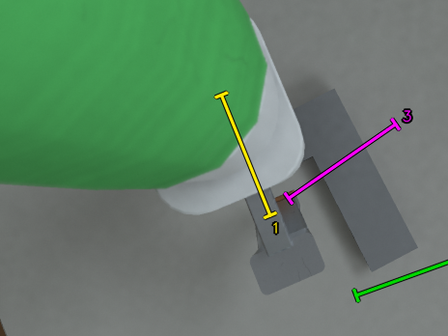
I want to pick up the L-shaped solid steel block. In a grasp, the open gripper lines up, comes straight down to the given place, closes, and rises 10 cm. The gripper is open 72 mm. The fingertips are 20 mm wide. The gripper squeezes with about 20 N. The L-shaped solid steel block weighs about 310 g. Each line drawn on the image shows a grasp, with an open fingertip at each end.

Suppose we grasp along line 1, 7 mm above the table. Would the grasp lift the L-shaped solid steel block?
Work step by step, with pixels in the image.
Open fingertips: (221, 95) and (270, 215)
Way in: clear.
The fingers overlap it by 4 mm from their tips.
Width at the pads: 27 mm
Once gripped, the pads press on it head-on.
Weight: about 310 g
Center of mass: (332, 170), 44 mm horizontally from the middle of where it's gripped
The pads can hold that.
Answer: Yes
